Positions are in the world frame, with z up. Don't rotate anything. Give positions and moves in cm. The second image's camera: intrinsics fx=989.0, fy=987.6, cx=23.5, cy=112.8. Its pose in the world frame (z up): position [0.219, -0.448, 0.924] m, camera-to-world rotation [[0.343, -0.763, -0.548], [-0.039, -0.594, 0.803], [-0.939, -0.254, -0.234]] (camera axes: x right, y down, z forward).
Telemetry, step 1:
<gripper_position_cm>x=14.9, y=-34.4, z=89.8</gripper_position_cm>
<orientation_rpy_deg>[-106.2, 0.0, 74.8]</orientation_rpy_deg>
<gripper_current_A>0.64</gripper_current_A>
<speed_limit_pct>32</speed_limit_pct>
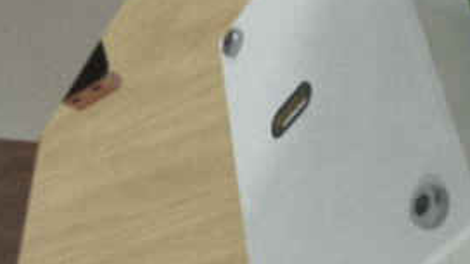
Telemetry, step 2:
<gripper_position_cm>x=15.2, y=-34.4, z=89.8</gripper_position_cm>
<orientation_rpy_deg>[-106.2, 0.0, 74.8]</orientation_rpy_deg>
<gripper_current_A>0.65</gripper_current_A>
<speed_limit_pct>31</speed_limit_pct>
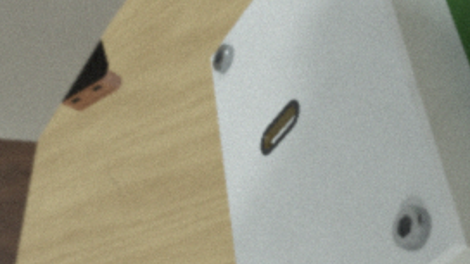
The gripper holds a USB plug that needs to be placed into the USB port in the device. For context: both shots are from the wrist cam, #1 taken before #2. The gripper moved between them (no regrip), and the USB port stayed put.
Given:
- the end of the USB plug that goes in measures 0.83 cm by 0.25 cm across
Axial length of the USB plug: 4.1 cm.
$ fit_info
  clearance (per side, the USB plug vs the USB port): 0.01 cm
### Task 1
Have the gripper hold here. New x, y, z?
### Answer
x=15.2, y=-34.4, z=89.8

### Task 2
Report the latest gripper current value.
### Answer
0.65 A

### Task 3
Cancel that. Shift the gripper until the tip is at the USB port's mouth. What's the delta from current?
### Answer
x=0.1, y=0.3, z=-2.9
